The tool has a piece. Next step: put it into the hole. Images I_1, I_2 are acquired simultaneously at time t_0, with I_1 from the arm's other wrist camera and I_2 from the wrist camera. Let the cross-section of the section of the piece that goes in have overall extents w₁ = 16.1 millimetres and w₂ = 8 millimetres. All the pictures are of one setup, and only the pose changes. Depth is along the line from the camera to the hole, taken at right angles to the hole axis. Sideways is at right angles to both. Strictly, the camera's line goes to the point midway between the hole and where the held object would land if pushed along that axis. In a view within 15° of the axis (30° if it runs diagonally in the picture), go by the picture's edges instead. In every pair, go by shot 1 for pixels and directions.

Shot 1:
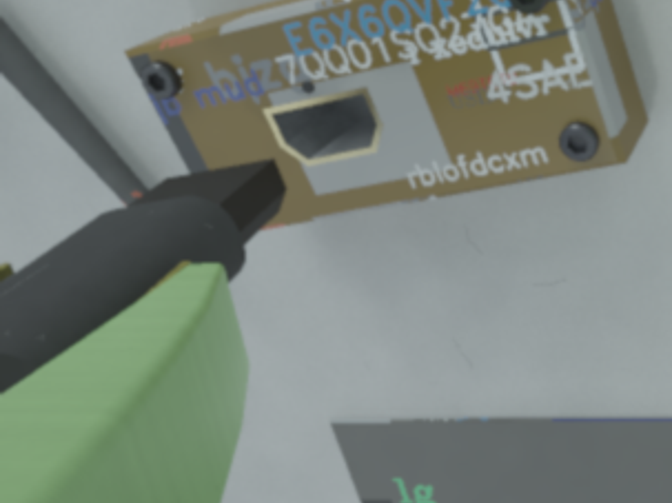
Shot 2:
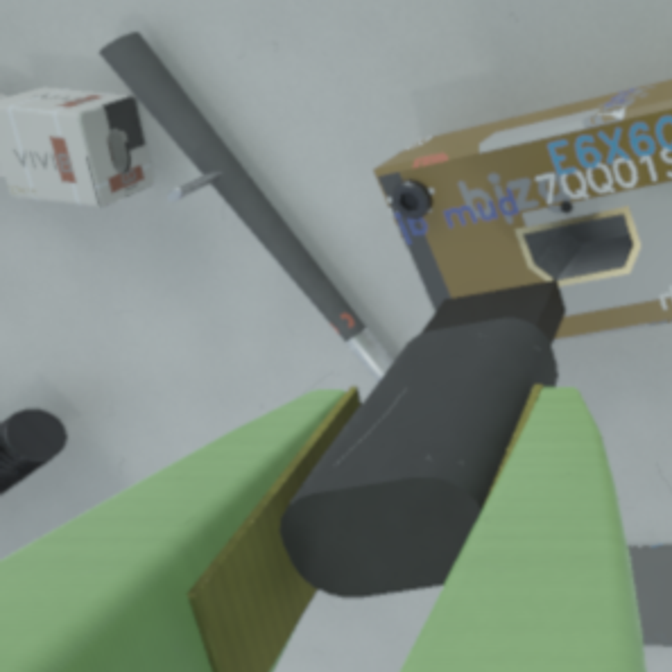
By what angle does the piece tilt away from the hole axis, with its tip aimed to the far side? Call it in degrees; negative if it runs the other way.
+7

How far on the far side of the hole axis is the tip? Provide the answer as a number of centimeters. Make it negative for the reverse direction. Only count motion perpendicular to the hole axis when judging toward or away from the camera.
+0.65

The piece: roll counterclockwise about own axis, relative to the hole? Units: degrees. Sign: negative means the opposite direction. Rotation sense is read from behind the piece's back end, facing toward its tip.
-4
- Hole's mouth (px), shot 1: [328, 129]
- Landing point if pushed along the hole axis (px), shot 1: [298, 145]
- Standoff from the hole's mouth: 1.67 cm

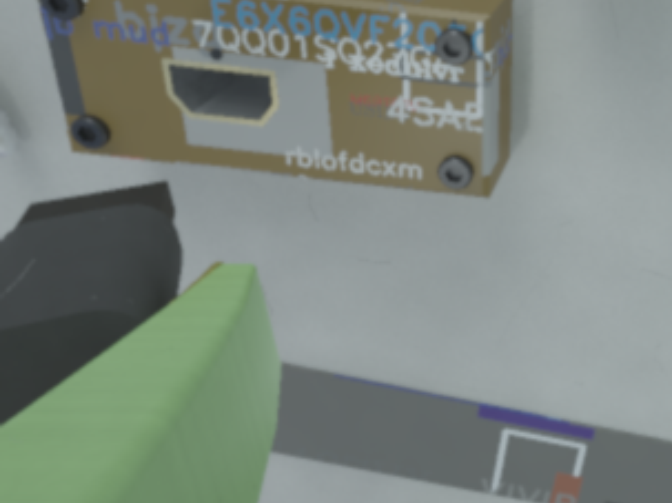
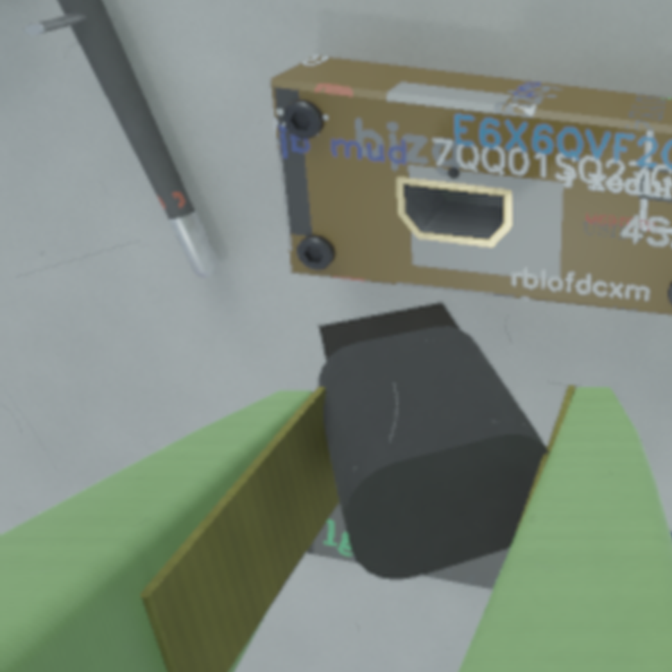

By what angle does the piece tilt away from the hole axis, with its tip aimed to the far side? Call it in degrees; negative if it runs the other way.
+28

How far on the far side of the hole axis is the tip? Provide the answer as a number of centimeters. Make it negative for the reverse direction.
+0.41

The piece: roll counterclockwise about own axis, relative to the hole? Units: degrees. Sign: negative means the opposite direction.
+8

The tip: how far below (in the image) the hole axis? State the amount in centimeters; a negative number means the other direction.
+0.43
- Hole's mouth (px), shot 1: [222, 93]
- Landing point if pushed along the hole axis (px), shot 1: [225, 125]
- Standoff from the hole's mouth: 3.20 cm
